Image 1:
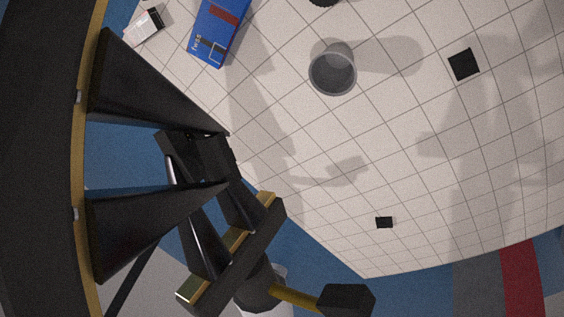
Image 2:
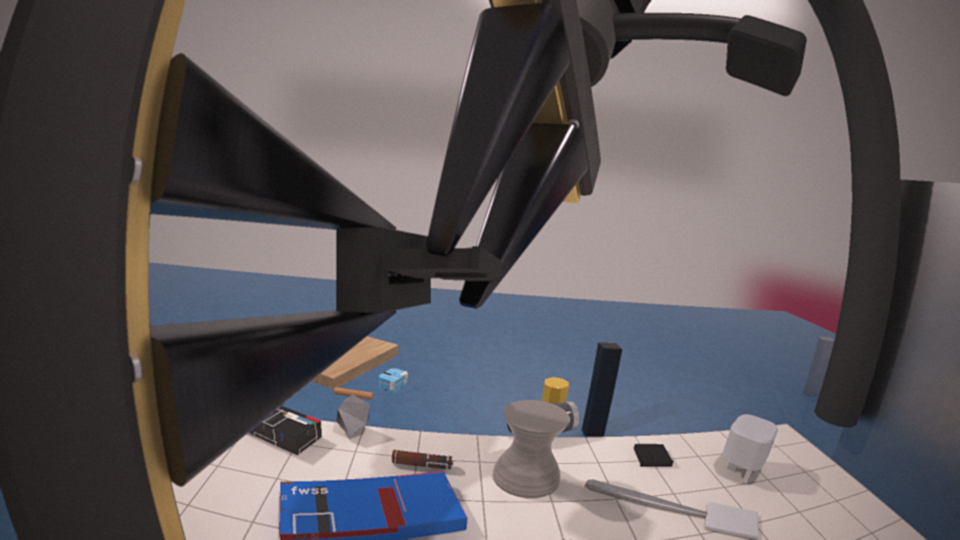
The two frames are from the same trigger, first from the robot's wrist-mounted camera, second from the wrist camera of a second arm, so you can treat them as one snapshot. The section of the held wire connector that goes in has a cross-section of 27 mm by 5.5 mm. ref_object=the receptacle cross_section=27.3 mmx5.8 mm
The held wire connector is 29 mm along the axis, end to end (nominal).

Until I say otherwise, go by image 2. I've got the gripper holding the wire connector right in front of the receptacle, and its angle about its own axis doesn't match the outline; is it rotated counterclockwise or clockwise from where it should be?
It's rotated 7° clockwise from where it should be.
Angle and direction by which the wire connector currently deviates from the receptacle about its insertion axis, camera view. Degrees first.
7° clockwise
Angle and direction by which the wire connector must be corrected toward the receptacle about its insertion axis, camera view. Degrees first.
7° counterclockwise
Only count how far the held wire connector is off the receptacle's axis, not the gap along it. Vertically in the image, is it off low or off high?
High
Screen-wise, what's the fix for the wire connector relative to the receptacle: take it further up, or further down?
Take it further down on the screen.
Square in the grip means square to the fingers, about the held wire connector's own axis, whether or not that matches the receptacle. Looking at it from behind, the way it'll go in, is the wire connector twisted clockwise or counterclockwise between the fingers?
counterclockwise
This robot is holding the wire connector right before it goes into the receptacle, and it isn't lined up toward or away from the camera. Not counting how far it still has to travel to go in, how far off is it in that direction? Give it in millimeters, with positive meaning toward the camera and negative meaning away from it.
+6 mm
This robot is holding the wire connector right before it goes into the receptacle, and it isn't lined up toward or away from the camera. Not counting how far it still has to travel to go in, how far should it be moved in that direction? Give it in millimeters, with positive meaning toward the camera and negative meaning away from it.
-6 mm
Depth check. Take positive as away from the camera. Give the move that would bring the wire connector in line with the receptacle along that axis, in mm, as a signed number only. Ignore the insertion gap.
+6
